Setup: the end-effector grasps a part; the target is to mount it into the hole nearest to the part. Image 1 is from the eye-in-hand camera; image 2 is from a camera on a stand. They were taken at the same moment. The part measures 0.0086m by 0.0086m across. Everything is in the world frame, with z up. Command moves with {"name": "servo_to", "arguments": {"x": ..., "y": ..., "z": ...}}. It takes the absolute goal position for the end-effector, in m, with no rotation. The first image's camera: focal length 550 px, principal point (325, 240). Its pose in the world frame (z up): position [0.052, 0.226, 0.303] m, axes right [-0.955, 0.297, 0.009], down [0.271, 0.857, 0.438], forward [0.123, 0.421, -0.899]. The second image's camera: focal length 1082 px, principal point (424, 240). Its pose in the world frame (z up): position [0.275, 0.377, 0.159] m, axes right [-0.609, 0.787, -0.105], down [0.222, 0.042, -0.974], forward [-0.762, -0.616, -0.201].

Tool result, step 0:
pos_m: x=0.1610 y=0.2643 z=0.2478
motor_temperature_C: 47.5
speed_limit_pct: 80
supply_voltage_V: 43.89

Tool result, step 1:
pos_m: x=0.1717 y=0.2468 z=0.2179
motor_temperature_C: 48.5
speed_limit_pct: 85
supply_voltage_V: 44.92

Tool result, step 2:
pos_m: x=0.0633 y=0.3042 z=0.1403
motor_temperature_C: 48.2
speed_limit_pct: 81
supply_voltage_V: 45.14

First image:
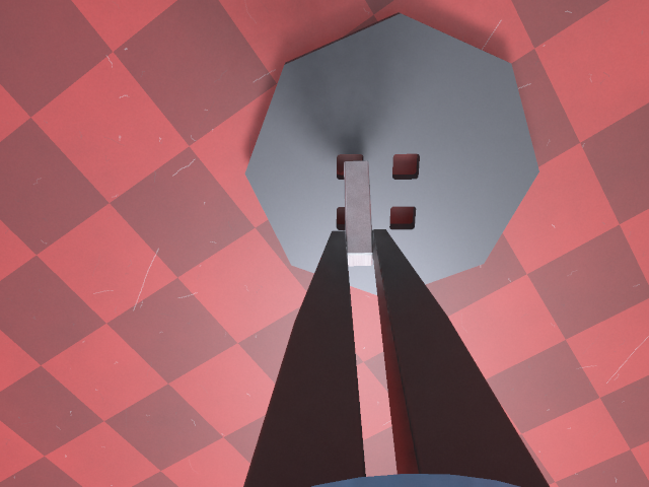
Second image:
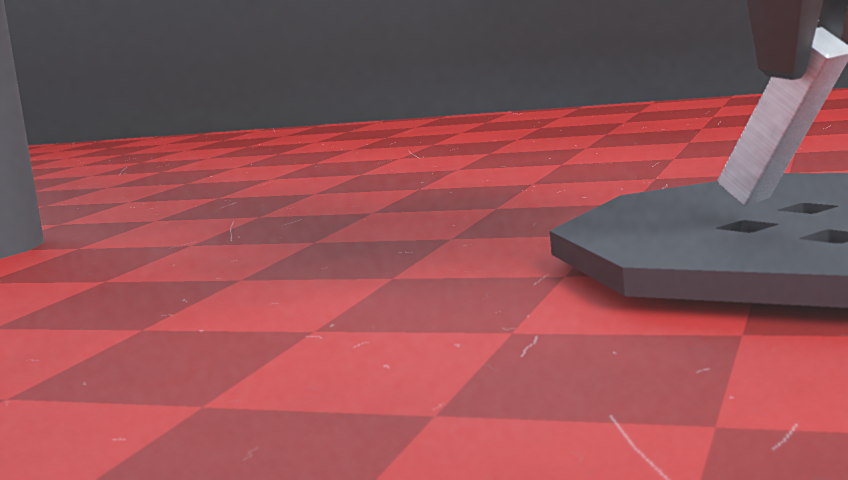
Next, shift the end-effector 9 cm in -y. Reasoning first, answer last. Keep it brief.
Now at x=0.0633 y=0.3042 z=0.1403
Move by x=0.0000 y=-0.0900 z=0.0000
x: 0.0633 + 0.0000 = 0.0633
y: 0.3042 - 0.0900 = 0.2142
z: 0.1403 + 0.0000 = 0.1403
Answer: {"name": "servo_to", "arguments": {"x": 0.0633, "y": 0.2142, "z": 0.1403}}
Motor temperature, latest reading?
48.2 C
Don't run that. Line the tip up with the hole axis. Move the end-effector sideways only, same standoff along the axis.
{"name": "servo_to", "arguments": {"x": 0.0657, "y": 0.3058, "z": 0.1403}}
